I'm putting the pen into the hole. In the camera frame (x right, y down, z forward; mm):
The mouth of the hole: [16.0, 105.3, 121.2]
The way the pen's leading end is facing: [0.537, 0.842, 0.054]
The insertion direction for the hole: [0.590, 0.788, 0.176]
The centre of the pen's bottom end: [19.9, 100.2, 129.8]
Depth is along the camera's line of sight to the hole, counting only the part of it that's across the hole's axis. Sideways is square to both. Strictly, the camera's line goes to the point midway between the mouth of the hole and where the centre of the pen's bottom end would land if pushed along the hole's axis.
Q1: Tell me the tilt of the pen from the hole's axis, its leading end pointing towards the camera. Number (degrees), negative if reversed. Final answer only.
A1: 5
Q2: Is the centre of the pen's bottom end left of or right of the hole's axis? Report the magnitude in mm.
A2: Right, 9.2 mm
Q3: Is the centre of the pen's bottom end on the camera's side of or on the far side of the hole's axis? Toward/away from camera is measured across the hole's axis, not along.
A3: Far side
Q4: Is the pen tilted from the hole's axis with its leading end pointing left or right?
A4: Left
